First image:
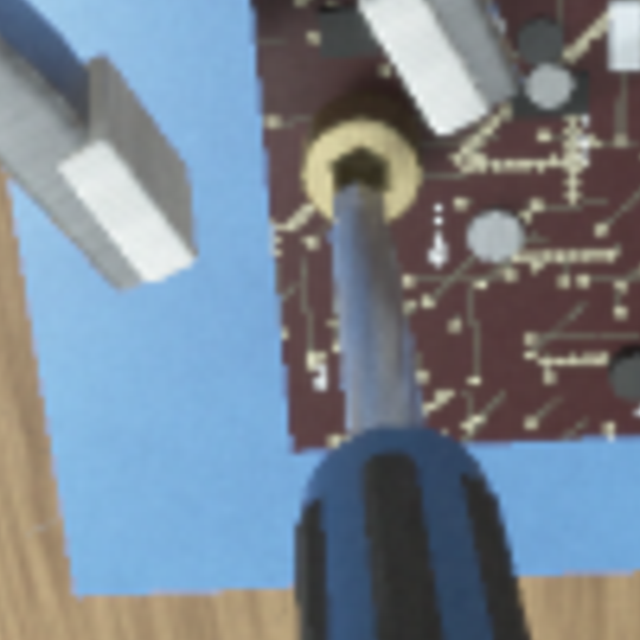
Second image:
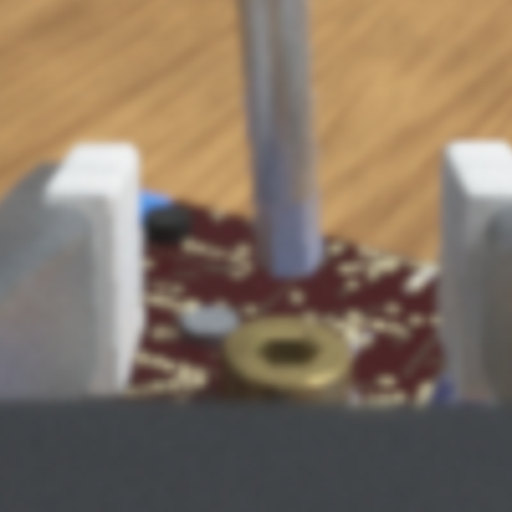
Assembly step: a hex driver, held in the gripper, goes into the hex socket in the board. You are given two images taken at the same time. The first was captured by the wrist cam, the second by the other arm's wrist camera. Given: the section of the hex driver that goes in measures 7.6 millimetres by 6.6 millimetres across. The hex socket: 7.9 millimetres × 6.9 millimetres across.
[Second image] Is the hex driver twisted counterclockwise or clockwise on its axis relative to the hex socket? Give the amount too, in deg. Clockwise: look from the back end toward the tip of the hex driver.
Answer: Hard to tell from this view: probably between 7° clockwise and 21° counterclockwise. I'd look again from closer, or from another side.

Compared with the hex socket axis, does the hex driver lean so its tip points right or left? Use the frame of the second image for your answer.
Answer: Right

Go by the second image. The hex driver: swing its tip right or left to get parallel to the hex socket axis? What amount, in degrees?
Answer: 6° left

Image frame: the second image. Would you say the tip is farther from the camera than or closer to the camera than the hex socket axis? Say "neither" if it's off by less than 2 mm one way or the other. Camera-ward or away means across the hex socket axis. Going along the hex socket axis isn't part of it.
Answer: neither

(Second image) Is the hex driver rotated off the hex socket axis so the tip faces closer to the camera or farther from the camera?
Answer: Farther
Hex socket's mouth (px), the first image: (361, 175)
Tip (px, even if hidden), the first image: (358, 209)
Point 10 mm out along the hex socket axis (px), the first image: (360, 208)
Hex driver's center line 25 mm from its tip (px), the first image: (367, 279)
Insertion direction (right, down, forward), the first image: [-0.03, -0.48, 0.88]
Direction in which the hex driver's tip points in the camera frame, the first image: [-0.08, -0.38, 0.92]
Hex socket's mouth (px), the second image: (286, 348)
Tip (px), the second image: (289, 263)
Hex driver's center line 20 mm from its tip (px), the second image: (279, 108)
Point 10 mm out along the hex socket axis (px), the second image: (290, 275)
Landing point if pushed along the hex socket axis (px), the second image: (285, 351)
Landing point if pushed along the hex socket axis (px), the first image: (360, 170)

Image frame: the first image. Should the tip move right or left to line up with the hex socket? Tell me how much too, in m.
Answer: 0.000 m
